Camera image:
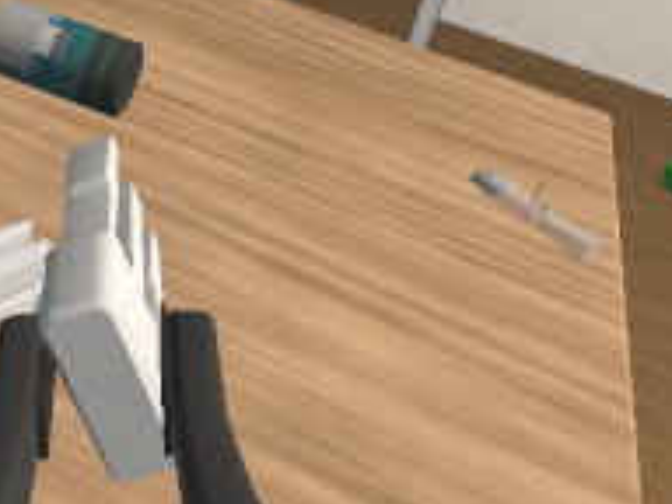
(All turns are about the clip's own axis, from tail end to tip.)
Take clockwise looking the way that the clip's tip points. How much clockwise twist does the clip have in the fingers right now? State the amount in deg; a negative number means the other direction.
-19
